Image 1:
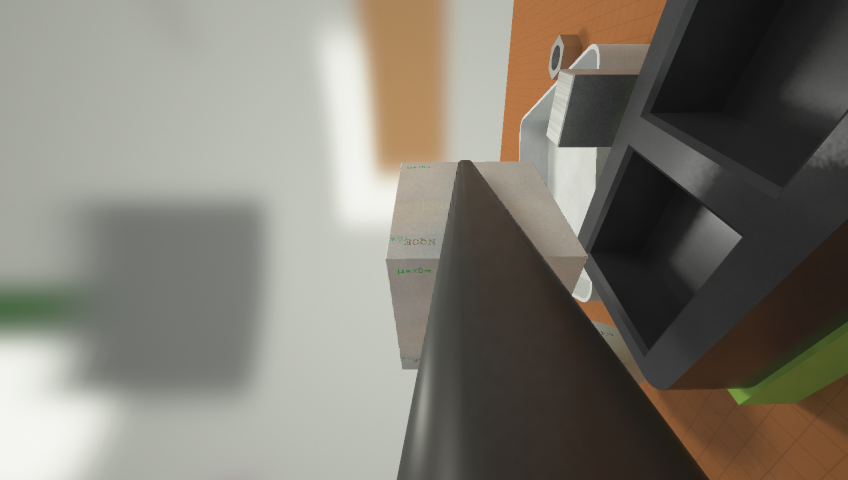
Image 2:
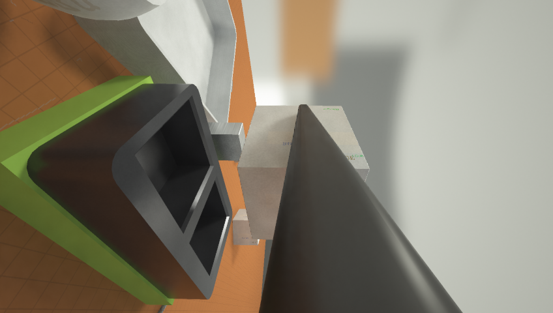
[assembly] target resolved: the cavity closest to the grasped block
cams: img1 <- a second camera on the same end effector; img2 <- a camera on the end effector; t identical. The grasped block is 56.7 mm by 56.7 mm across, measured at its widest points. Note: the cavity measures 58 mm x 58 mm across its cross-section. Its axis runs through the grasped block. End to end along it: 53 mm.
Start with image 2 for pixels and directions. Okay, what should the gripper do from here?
Shift the grasped block 4 mm up in the image and 5 mm farther from the camera. Then guide it straight in.
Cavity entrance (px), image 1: (636, 247)
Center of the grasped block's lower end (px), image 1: (536, 260)
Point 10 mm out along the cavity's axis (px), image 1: (612, 247)
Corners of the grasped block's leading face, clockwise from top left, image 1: (532, 161), (588, 256), (541, 366), (510, 263)
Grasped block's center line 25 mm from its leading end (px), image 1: (472, 261)
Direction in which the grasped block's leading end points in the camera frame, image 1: [1.00, -0.01, 0.02]
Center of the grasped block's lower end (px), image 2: (254, 170)
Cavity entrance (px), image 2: (187, 162)
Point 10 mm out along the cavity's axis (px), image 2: (203, 162)
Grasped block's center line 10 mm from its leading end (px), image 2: (270, 170)
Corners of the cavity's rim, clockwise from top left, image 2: (191, 99), (212, 165), (183, 229), (139, 155)
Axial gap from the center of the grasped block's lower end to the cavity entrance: 43 mm
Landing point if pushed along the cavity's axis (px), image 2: (183, 169)
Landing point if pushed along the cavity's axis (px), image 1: (644, 259)
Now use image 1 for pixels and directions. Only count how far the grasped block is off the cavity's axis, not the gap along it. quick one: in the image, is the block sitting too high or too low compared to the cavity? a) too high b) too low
b
